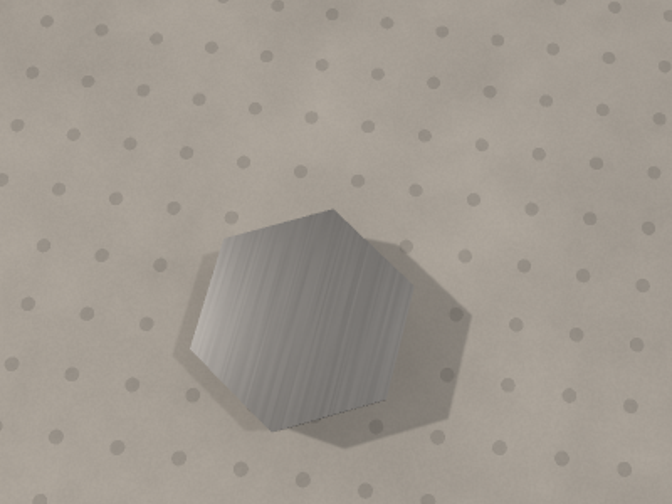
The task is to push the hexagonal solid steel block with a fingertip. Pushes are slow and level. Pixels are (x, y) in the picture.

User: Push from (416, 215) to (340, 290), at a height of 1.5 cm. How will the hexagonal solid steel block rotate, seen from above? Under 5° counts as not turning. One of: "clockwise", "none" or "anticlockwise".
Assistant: none
